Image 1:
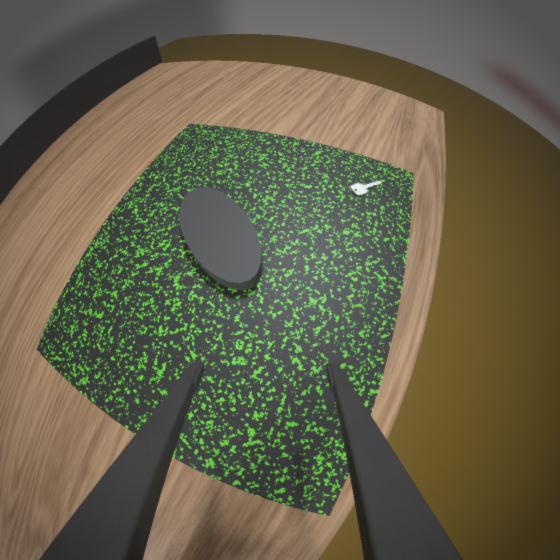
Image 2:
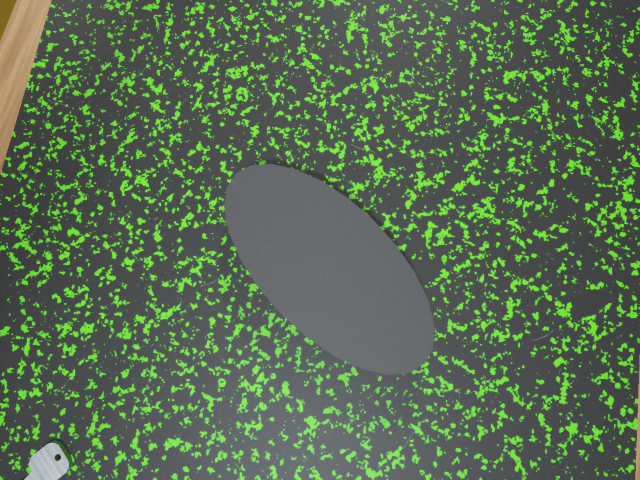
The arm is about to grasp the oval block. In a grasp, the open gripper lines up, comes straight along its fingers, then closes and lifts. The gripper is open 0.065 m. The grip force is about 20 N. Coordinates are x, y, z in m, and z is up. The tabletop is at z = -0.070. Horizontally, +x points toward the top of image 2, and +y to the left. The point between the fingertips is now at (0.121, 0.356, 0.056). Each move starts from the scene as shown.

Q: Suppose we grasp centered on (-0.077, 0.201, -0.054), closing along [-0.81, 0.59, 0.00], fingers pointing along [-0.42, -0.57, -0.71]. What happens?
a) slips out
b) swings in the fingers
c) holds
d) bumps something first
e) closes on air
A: a

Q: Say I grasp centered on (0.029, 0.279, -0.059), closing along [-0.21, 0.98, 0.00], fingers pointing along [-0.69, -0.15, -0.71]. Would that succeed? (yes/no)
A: no

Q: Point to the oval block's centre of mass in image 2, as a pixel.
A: (326, 266)

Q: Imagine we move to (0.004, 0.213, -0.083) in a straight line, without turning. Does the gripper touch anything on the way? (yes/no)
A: yes
